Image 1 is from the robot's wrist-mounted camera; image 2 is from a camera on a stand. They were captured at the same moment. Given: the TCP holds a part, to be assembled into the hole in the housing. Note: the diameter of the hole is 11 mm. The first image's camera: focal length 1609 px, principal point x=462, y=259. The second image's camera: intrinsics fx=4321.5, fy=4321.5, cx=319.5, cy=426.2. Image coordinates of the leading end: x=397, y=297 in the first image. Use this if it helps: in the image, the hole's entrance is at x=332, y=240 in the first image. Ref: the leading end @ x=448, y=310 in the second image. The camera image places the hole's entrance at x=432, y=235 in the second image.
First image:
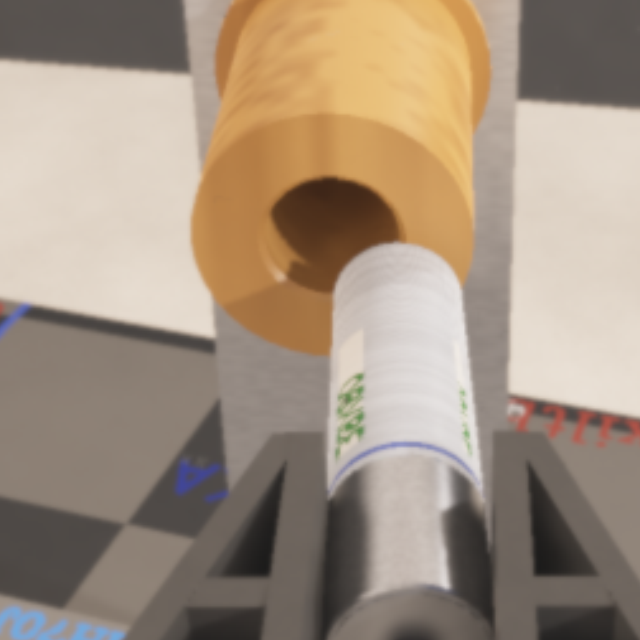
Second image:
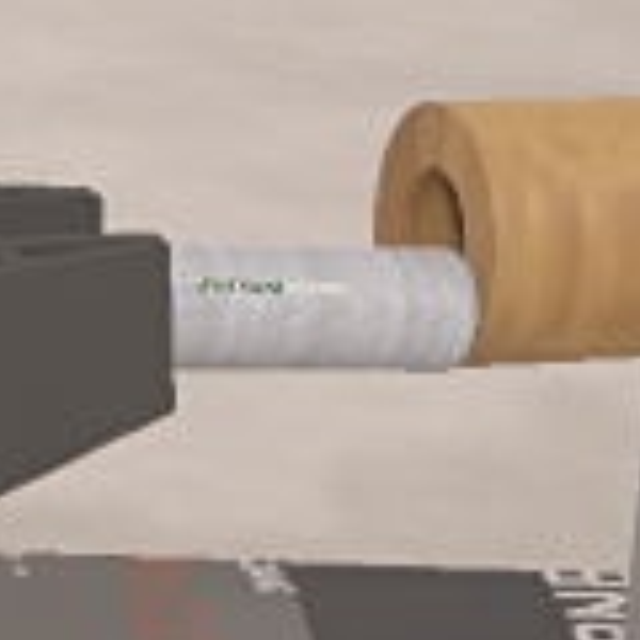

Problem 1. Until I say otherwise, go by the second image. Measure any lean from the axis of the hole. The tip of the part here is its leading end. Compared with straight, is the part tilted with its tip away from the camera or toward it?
It's tilted with its tip away from the camera.
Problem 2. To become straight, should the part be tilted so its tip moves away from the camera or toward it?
It should be tilted so its tip moves toward the camera.
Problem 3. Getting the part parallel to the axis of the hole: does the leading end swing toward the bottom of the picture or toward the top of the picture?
up
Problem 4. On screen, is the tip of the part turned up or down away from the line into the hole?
down
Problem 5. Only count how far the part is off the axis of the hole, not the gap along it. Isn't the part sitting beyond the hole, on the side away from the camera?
No
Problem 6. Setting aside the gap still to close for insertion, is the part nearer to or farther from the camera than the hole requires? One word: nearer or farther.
nearer
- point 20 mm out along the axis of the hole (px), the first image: x=313, y=386
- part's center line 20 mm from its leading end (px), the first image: x=402, y=431
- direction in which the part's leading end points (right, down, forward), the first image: [-0.05, -0.46, 0.89]
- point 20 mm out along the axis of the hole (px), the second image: x=220, y=244
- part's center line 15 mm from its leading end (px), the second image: x=294, y=308
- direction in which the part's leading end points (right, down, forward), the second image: [0.87, 0.00, 0.49]
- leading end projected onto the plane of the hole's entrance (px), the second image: x=454, y=310
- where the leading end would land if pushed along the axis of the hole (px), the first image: x=397, y=293
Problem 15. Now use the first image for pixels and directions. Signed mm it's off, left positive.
-6 mm
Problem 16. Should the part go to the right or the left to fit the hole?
It should go to the left.
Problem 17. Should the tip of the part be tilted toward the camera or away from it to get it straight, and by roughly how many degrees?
Toward the camera, 4.6°
